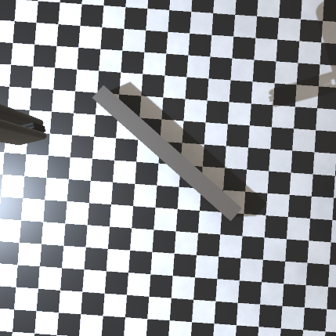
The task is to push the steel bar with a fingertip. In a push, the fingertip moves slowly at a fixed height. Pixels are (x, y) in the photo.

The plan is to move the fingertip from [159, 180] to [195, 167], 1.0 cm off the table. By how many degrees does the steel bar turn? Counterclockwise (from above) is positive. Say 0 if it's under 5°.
16
